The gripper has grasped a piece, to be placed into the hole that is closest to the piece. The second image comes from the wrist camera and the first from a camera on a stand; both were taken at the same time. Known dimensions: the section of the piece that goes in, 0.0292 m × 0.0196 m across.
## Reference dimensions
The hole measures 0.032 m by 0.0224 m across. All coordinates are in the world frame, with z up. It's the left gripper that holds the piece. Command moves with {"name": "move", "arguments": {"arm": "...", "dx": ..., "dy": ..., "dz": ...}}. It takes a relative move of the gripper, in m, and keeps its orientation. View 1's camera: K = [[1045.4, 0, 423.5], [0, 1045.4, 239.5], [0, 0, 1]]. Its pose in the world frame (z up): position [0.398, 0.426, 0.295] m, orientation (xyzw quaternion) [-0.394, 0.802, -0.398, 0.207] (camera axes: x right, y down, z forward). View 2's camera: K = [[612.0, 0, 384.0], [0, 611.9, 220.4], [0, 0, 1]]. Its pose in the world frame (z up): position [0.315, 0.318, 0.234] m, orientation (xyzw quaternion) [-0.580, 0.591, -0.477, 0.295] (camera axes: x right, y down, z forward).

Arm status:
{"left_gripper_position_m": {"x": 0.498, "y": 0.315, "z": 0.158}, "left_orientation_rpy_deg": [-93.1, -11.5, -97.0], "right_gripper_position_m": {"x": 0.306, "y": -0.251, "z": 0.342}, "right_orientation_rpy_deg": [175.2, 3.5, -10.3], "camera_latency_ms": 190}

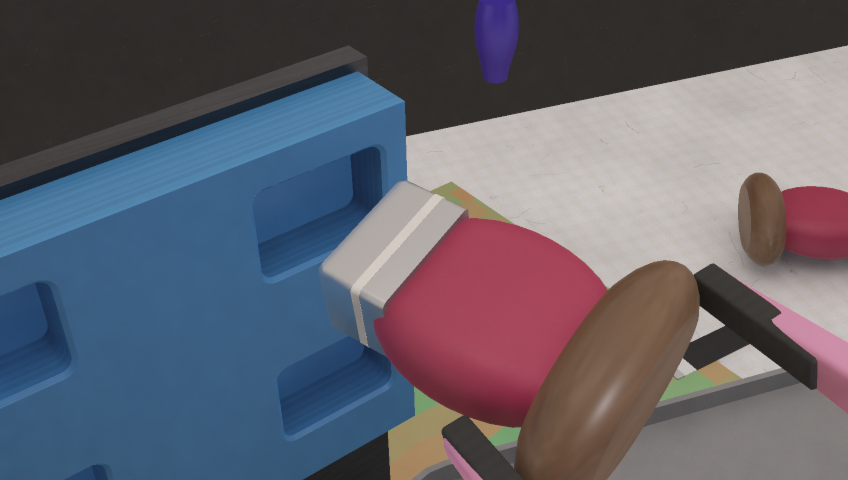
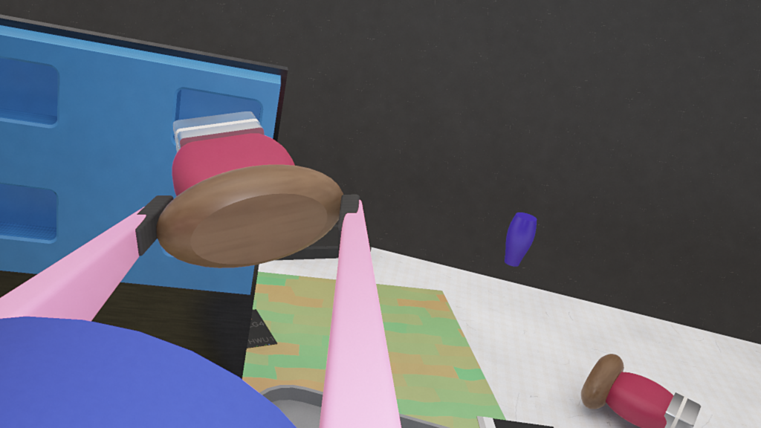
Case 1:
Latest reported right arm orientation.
[175.2, 3.5, -10.3]
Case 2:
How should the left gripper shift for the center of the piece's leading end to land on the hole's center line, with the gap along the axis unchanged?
{"name": "move", "arguments": {"arm": "left", "dx": 0.000, "dy": 0.001, "dz": 0.002}}
